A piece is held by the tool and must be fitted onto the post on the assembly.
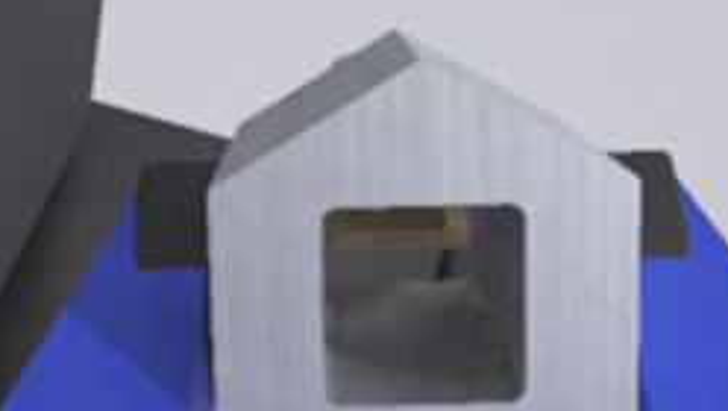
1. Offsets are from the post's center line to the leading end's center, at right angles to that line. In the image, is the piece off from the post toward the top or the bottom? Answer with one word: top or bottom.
bottom
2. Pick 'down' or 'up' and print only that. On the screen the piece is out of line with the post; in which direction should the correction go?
up
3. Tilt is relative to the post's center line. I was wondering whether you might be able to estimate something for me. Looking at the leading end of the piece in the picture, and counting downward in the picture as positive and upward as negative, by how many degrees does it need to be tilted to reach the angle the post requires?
+3°
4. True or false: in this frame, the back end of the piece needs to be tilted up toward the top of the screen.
True
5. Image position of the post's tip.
(396, 181)
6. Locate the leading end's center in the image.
(397, 208)
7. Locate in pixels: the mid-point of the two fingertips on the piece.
(403, 202)
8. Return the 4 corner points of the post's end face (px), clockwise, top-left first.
(335, 123), (455, 120), (456, 238), (338, 241)
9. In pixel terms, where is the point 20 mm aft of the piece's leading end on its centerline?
(408, 249)
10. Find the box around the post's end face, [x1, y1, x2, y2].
[335, 120, 456, 241]
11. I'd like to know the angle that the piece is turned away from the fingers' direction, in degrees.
30
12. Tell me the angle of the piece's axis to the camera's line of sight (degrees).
9
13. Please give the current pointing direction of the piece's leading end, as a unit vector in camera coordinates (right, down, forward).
[0.04, -0.20, 0.98]
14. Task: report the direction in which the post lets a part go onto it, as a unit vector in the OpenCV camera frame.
[0.06, -0.15, 0.99]
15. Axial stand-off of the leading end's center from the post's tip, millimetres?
Can't tell exactly from nearly end-on: roughly 0 to 11 mm. A side view would settle it.
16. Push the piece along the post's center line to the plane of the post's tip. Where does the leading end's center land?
(396, 206)
